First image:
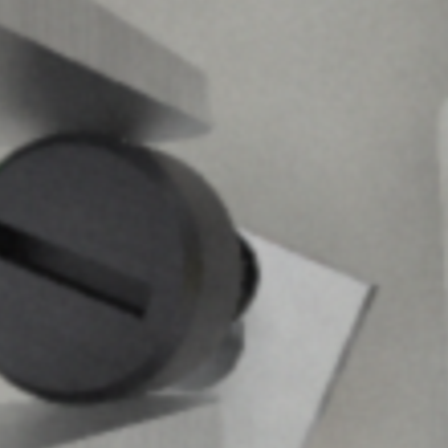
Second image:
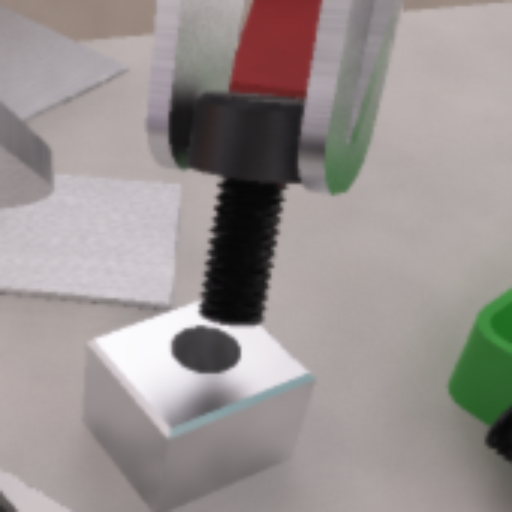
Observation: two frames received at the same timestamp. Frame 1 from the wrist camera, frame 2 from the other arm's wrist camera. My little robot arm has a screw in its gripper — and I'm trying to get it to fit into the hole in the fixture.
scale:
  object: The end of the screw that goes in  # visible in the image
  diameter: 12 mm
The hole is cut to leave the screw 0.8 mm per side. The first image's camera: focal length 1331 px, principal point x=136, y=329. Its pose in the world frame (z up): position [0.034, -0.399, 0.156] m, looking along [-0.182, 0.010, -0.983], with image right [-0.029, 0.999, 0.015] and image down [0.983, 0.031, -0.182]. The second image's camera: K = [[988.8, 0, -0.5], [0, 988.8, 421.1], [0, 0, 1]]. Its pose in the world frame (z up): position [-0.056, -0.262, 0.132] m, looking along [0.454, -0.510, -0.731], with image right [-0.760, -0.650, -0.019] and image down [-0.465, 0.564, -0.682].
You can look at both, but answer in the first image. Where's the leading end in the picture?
x=209, y=275

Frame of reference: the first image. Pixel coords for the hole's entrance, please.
x=187, y=334

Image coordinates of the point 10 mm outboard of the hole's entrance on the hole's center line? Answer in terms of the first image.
x=192, y=318

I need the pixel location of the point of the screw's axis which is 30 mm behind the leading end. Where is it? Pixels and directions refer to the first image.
x=102, y=270

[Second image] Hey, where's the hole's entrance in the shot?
x=205, y=349

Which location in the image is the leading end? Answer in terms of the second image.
x=230, y=317

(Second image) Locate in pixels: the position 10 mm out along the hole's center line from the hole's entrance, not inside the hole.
x=212, y=309

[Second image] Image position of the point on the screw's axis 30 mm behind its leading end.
x=258, y=145

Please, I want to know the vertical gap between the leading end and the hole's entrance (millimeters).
11.5 mm

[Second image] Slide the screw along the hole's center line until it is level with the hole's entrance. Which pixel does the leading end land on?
x=220, y=364

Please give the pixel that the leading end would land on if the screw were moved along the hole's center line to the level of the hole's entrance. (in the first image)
x=202, y=297

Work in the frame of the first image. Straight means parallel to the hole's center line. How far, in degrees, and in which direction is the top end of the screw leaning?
22.2° to the left

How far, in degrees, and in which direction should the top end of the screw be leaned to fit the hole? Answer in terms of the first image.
22.2° to the right

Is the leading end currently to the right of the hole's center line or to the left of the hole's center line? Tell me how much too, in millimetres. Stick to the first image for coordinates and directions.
right, 1.9 mm

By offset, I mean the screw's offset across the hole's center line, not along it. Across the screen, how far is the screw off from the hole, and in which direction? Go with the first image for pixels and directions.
1.9 mm to the right

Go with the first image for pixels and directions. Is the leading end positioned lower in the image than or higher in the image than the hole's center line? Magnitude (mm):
higher, 4.4 mm

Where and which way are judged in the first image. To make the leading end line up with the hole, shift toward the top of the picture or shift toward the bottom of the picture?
down

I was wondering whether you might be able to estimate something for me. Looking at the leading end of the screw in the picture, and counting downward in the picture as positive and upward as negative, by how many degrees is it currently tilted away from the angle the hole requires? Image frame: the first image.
-11.0°

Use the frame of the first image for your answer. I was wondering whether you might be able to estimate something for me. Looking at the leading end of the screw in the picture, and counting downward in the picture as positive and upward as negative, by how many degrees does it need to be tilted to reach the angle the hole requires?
+11.0°

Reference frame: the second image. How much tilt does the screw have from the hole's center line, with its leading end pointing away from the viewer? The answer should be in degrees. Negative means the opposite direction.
-25.0

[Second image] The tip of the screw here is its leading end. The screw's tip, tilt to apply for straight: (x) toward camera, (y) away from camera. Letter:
y
